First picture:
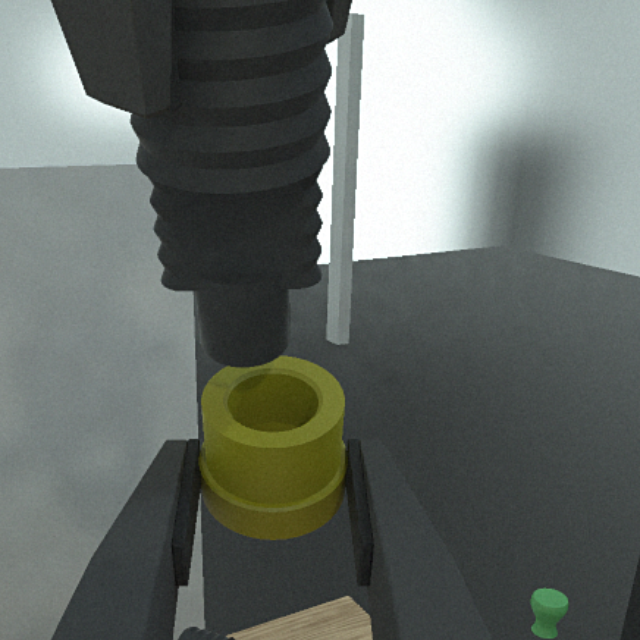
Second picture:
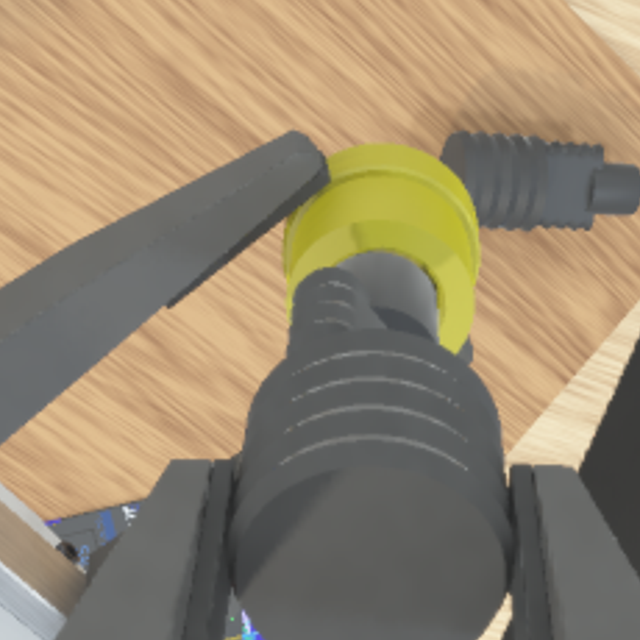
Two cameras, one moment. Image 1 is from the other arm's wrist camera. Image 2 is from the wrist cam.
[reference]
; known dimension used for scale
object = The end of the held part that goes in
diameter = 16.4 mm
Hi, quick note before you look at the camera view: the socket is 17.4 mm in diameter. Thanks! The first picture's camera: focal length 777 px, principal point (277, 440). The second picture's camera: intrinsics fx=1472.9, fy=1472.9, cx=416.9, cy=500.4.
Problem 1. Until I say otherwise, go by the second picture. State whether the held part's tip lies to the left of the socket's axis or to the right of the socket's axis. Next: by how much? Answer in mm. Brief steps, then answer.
Tip at (377, 304), socket at (380, 306)
Gap along the axis ≈ 10.6 mm
Pushed straight in, it lands at (377, 268)
Its miss has a component of 3.2 px to the left
Scale that way ≈ 7.01 px/mm
Offset = 3.2 / 7.01 = 0.5 mm
=> 0.5 mm left
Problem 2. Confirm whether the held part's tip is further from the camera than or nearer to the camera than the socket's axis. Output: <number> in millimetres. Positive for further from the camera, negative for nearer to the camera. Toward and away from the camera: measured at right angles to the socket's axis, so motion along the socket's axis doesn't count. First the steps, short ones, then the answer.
The second picture: tip at (377, 304), socket at (380, 306)
The first picture: tip at (245, 342), socket at (273, 398)
Let g be the gap along the axis, d the offset away from the second picture's camera, and s the offset to the right in the second picture
s ≈ -0.5 mm
In the second picture it looks -0.3 mm out along the axis: 0.48 g + 0.88 d = -0.3
In the first picture it looks 10.3 mm out along the axis: 0.77 g - 0.41 d + 0.5 s = 10.3
Solving: g = 10.5 mm, d = -6.1 mm
=> -6.1
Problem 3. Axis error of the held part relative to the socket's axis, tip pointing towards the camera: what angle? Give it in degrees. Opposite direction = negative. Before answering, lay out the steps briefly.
If it were straight, the held part would be seen about 29° from end-on
It's seen about 27° from end-on
Its tail end leans 29 - 27 = 2° nearer to the camera, so its tip points further from the camera
=> -2
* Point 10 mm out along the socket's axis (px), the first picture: (272, 356)
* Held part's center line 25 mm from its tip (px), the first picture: (237, 214)
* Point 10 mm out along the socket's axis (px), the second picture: (379, 341)
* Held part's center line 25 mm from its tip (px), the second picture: (374, 398)
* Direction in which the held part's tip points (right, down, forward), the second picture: [-0.01, -0.56, 0.83]
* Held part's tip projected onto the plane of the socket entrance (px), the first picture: (247, 387)
